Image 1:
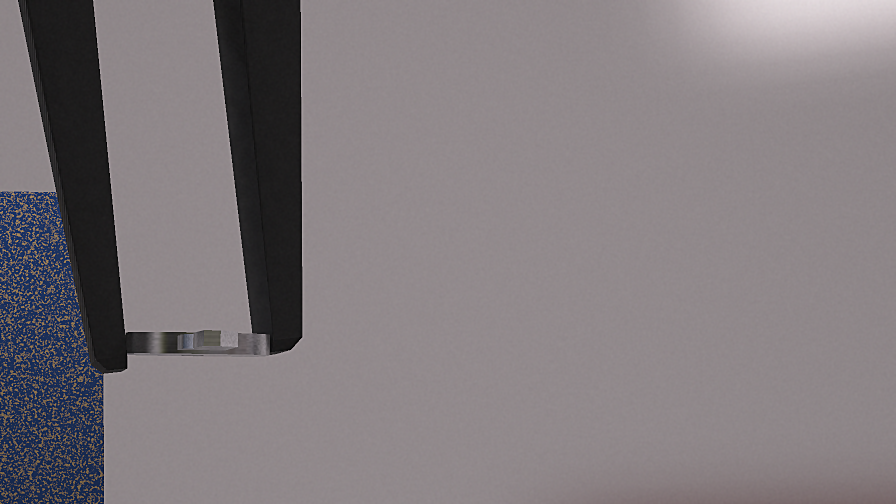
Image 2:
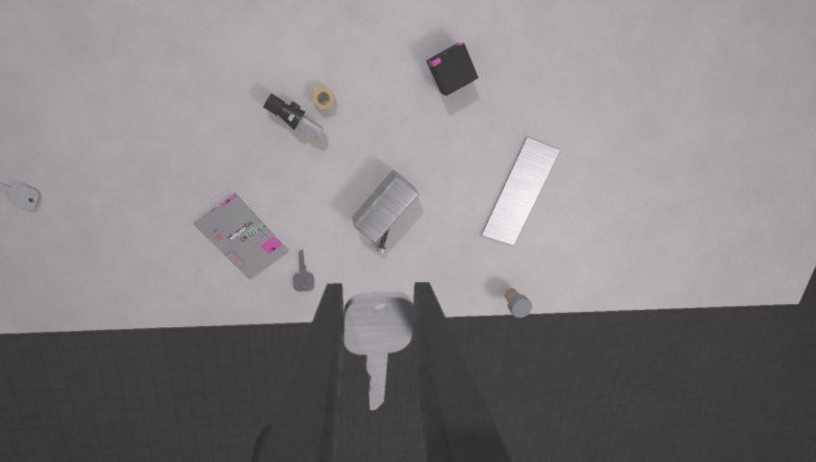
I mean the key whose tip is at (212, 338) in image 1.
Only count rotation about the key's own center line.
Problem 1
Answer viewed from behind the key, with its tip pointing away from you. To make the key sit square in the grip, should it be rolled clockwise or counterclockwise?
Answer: Clockwise
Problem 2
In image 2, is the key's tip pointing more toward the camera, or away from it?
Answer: Away
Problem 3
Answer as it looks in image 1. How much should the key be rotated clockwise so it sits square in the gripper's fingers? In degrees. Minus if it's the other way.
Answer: -7
